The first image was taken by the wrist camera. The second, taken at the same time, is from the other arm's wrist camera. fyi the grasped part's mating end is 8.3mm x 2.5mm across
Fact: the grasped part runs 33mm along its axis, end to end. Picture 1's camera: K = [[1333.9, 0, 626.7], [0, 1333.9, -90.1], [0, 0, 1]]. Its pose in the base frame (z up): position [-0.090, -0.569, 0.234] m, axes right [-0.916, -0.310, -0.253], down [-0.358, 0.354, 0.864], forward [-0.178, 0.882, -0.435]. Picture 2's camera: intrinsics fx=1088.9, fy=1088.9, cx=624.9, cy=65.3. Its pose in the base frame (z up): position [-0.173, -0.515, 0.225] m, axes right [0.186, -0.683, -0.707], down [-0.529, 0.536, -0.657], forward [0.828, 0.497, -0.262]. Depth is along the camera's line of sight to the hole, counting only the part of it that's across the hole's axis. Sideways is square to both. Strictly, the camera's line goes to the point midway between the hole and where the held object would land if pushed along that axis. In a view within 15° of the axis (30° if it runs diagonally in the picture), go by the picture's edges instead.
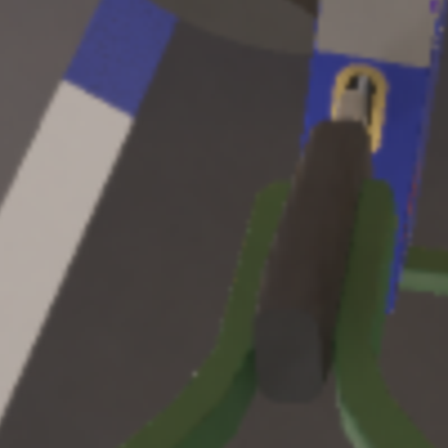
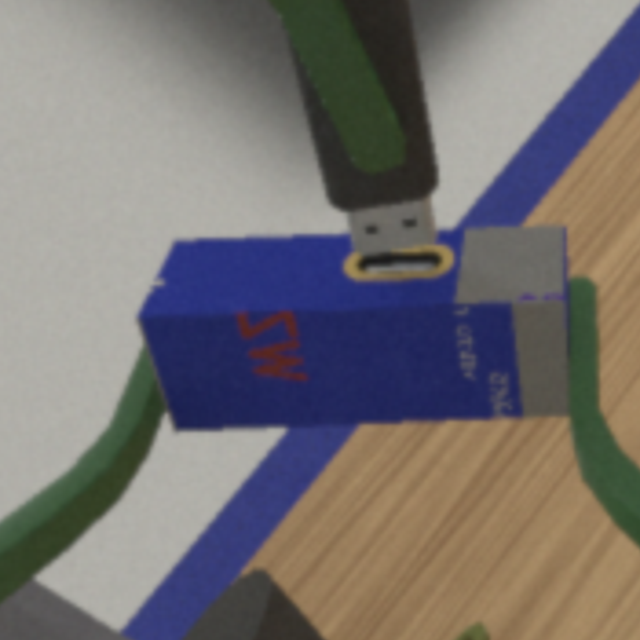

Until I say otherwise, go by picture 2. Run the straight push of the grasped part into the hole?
Not yet. Twist the grasped part 9 degrees clockwise, as seen from its tail end. Then guide it straight in.

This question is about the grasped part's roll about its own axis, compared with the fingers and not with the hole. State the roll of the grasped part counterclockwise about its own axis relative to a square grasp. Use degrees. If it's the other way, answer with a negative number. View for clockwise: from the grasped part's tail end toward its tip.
-3
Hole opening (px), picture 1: (357, 111)
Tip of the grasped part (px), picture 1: (354, 124)
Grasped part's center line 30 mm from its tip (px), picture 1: (295, 328)
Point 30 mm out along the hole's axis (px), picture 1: (290, 298)
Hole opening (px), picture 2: (399, 262)
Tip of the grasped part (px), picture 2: (396, 243)
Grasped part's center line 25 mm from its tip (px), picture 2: (350, 28)
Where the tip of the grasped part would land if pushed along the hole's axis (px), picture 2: (399, 262)
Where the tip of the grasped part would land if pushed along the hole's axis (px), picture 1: (358, 111)

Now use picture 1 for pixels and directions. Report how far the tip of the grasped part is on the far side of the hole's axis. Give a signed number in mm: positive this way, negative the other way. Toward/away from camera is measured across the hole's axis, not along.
0.0
